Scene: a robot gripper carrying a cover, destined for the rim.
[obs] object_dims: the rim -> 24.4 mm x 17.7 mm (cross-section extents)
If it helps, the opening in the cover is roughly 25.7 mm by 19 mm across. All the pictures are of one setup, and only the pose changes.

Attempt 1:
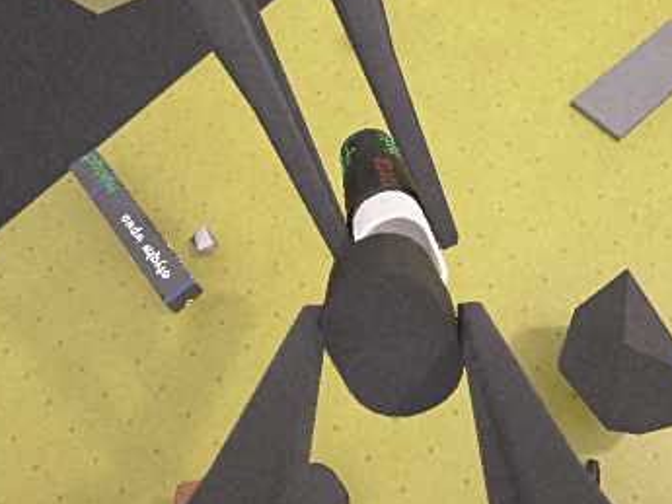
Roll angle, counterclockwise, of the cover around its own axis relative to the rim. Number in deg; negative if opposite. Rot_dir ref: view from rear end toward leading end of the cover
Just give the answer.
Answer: 3.6
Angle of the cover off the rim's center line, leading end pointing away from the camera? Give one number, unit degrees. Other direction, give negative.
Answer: -1.0
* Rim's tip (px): (402, 262)

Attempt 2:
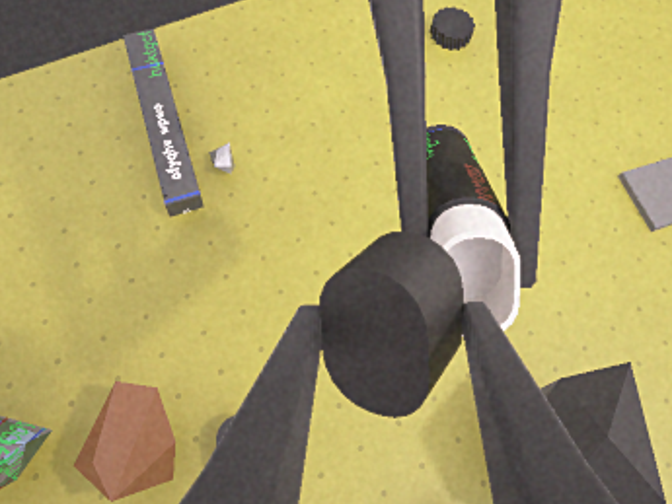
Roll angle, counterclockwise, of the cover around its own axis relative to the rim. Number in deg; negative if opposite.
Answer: 1.3
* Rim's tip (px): (477, 285)

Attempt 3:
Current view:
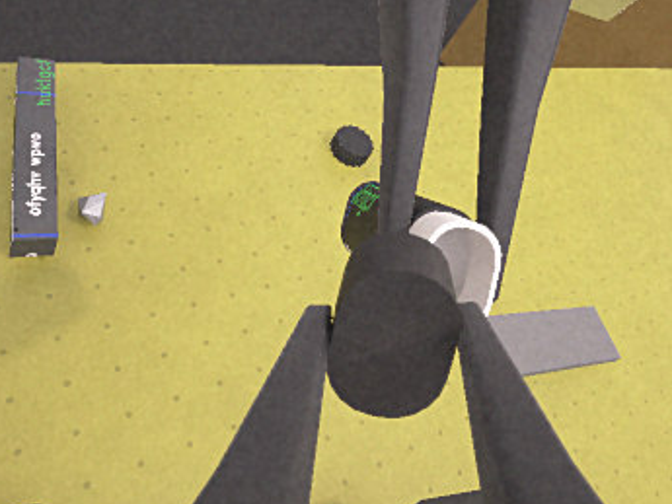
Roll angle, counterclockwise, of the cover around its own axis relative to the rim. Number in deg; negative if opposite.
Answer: 1.6
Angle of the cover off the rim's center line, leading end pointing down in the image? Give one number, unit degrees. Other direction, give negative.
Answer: -13.7
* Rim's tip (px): (458, 277)

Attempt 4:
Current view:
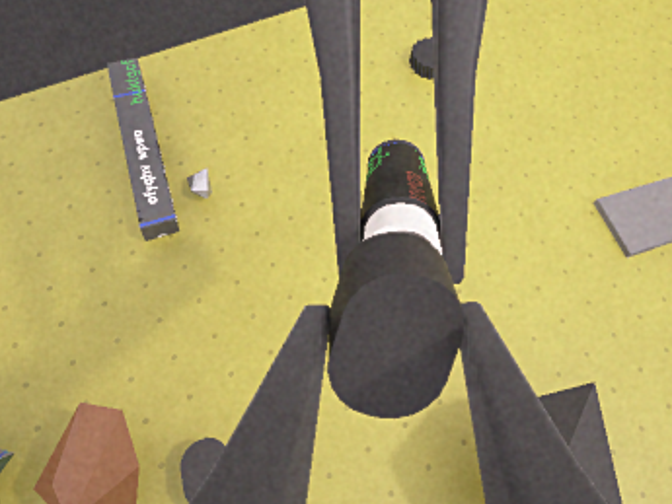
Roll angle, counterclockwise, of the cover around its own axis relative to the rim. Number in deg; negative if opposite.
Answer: -17.6
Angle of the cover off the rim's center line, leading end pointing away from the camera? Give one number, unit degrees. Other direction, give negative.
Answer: -5.3
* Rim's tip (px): (402, 278)
